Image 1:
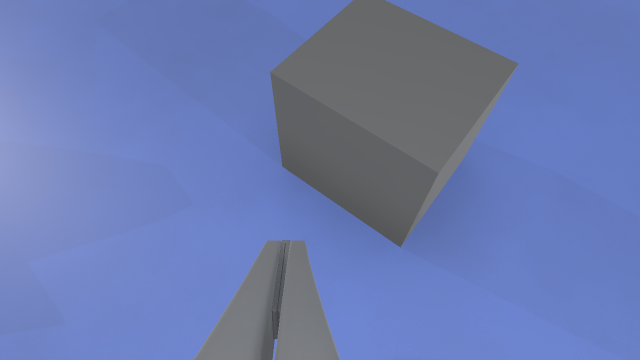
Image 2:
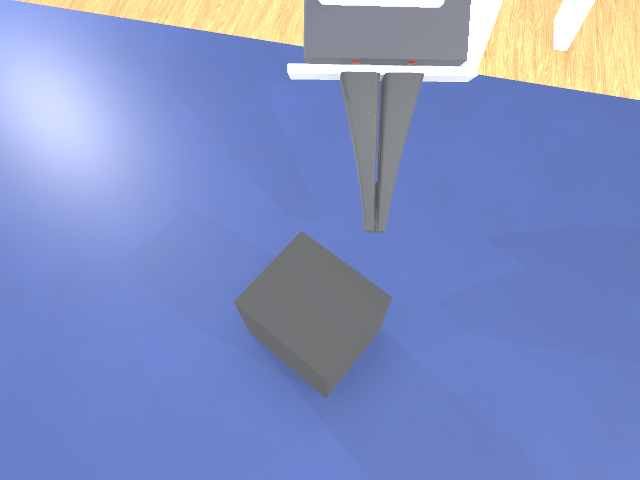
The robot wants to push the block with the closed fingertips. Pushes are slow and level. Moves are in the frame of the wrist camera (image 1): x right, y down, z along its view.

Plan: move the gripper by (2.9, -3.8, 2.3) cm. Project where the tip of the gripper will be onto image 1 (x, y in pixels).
(362, 148)

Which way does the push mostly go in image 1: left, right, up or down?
up

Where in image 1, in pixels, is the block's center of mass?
(383, 122)

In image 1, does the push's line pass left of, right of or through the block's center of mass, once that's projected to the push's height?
Through it

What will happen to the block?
It slides along with almost no turn.

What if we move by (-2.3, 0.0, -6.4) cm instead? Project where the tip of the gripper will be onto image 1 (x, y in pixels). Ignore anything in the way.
(135, 313)

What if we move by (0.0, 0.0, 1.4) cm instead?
(289, 245)

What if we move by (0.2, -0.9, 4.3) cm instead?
(299, 216)

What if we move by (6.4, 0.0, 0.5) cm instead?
(465, 249)

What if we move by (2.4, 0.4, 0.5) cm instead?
(354, 261)

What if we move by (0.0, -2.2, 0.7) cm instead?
(287, 187)
